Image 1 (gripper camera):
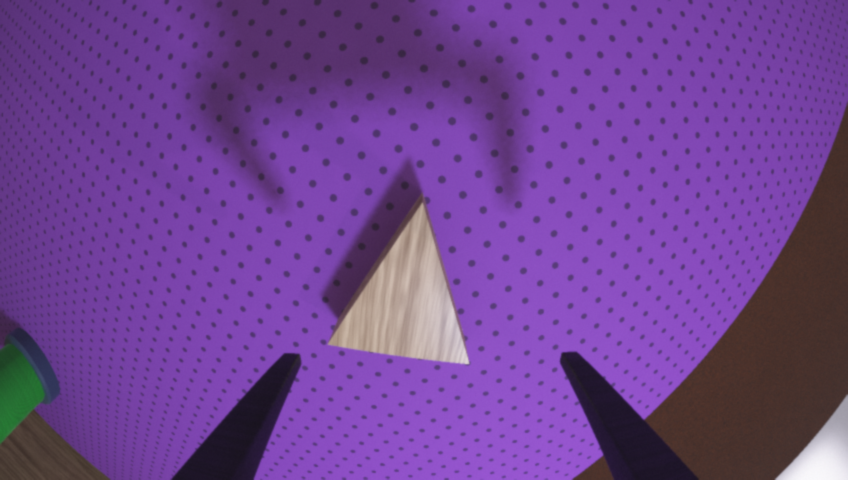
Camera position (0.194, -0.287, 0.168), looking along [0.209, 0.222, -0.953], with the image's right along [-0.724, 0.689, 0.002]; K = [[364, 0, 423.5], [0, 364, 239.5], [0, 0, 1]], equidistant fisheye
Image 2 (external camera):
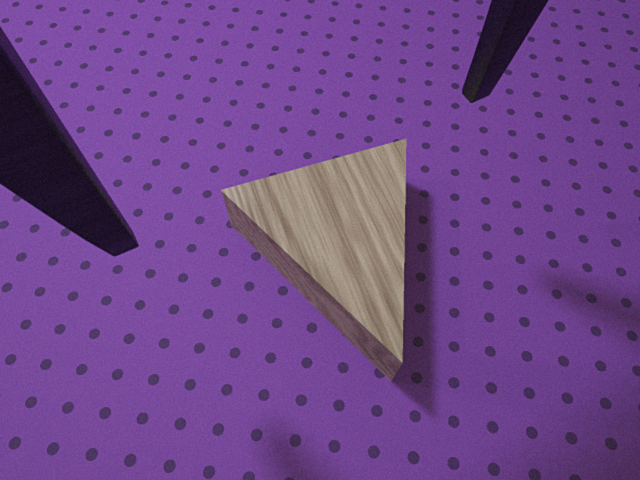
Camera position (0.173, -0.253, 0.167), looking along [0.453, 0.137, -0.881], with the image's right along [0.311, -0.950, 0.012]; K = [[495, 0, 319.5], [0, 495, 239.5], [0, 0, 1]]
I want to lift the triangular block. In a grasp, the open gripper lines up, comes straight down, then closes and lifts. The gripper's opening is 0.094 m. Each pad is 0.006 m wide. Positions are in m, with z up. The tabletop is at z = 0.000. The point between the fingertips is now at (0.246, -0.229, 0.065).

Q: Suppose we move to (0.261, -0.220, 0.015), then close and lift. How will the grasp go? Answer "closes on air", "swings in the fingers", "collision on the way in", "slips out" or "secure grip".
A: secure grip

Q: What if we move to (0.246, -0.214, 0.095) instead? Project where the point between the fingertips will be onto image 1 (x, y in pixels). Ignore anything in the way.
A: (468, 447)

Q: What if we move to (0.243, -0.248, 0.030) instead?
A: (401, 280)

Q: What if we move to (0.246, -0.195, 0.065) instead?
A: (491, 411)

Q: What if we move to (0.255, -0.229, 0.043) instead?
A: (413, 342)

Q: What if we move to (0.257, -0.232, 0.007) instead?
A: (409, 301)

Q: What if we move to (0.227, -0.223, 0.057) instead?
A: (480, 328)
